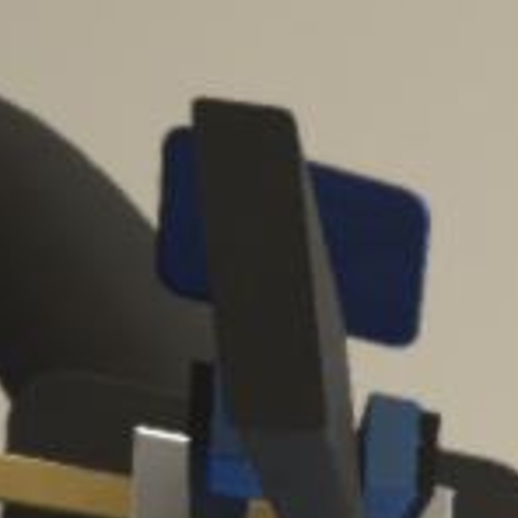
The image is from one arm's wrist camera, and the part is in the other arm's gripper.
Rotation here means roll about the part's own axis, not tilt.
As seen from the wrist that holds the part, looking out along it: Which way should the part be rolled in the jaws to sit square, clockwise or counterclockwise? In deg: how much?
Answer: Counterclockwise, 8°

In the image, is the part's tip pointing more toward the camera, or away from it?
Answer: Toward
